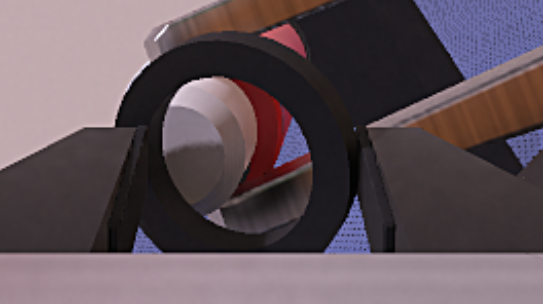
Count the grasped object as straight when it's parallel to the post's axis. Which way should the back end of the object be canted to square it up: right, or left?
It should be canted right.

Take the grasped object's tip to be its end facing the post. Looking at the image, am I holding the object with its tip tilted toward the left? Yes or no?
No

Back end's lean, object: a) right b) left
b

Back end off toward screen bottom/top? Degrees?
Toward screen bottom, 10°

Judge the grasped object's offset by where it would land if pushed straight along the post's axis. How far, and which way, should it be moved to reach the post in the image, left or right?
7.4 mm left

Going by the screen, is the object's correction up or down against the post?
The correction is down on the screen.

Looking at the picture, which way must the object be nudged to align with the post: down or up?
Down

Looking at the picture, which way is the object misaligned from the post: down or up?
Up
